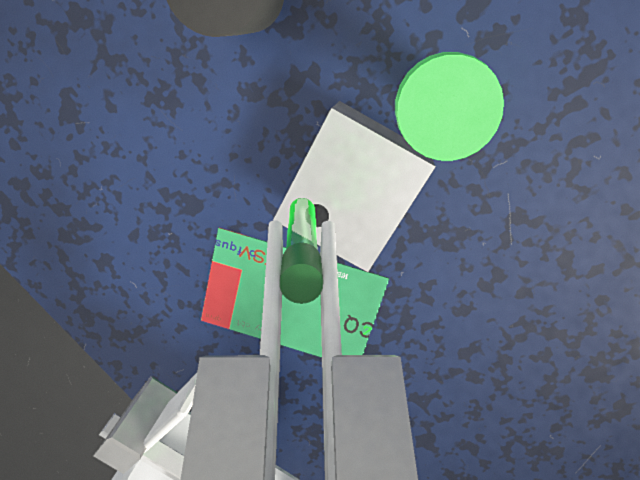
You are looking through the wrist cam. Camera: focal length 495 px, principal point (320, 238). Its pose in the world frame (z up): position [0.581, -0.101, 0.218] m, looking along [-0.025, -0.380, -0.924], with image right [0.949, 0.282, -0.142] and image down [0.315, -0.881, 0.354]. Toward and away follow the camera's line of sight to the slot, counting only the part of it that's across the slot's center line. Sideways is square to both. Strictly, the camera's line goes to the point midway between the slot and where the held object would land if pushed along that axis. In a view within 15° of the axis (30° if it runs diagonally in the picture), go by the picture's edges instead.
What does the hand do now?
Tilt the held tube's rear end 9° left and 5° farther from the camera, pivoting on its tip. Shift the held tube 6.1 mm right and 10.2 mm farther from the camera. Then guide it straight in.

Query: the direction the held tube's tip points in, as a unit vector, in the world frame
[-0.17, -0.05, -0.98]

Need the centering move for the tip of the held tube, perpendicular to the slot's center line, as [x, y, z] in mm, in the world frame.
[4.2, -11.1, 0.0]

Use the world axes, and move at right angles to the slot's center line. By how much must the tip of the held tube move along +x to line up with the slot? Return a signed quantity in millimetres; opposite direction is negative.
+4.2

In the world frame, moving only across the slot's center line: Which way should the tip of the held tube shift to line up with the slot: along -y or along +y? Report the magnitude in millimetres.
-y, 11.1 mm

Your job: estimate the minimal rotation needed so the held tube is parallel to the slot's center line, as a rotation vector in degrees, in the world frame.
[3, -10, 0]
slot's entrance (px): (317, 215)
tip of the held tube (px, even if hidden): (302, 208)
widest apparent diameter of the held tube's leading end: 22 px
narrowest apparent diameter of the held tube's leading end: 21 px
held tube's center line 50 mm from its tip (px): (301, 268)
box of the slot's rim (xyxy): [304, 203, 329, 227]
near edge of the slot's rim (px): (322, 205)
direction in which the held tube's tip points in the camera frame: [-0.03, -0.35, 0.94]
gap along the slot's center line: 28.7 mm
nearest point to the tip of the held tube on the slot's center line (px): (304, 241)
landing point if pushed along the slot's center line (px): (314, 187)
